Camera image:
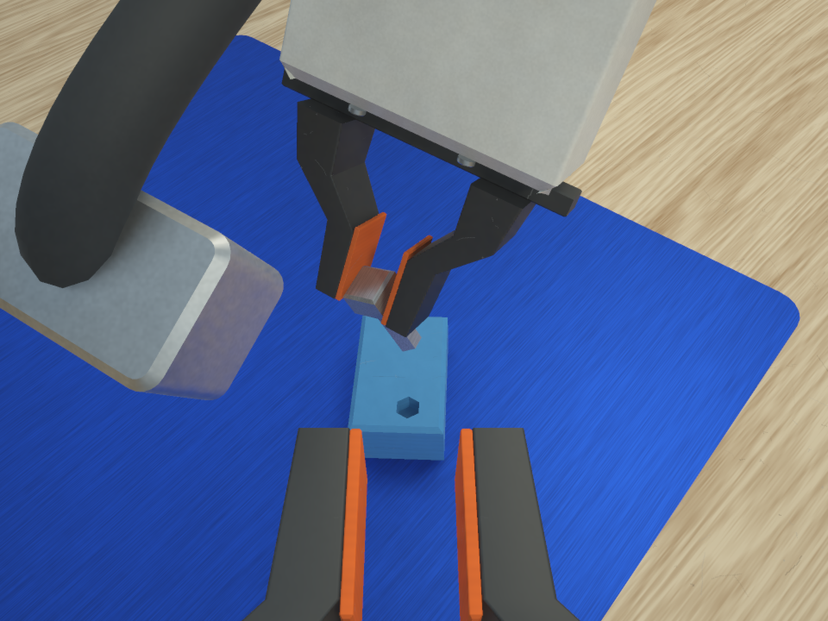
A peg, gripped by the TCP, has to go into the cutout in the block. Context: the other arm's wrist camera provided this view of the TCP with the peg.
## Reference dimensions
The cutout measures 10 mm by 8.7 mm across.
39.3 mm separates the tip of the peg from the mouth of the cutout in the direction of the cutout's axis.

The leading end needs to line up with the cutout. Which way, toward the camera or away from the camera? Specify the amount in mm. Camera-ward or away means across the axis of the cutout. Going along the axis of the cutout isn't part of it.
Toward, 3 mm

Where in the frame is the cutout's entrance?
(407, 407)

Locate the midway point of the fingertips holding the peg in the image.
(372, 302)

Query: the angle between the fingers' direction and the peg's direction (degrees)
43.7°

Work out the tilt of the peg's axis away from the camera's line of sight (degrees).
42.1°

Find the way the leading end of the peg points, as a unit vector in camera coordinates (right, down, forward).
[0.39, 0.57, 0.73]

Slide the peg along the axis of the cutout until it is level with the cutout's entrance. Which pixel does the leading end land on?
(414, 400)
